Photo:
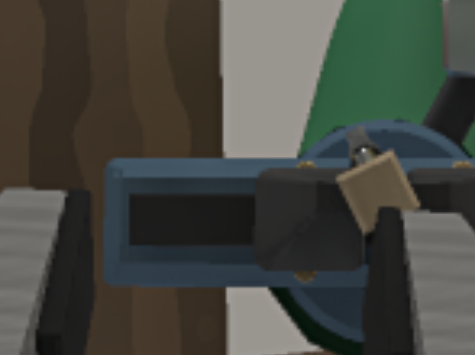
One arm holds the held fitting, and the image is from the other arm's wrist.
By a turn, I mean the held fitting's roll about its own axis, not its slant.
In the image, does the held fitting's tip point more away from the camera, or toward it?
Toward
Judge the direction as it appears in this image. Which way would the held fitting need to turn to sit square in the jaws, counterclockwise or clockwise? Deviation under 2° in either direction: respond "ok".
Clockwise
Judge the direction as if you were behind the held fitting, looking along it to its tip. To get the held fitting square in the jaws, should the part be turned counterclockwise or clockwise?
Counterclockwise
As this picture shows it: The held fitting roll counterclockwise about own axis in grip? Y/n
Yes
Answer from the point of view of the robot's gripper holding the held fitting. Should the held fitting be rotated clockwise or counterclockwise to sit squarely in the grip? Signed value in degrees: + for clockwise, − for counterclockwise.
-26.3
